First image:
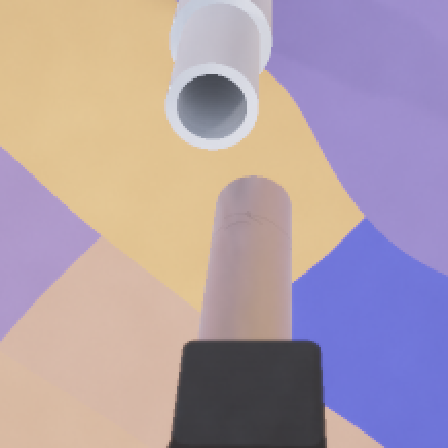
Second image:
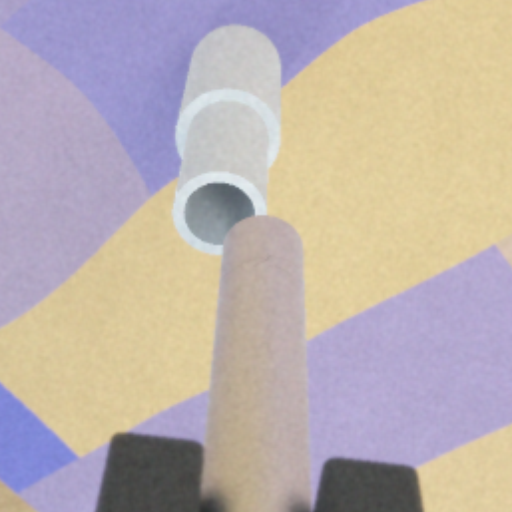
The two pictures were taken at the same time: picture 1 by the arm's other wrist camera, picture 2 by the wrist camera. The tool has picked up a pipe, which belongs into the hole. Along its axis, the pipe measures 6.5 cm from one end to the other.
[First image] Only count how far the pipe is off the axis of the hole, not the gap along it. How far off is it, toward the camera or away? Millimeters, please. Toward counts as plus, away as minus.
-5.2 mm
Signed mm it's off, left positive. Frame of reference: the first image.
-7.2 mm
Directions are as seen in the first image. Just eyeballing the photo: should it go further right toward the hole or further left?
It should go further left.
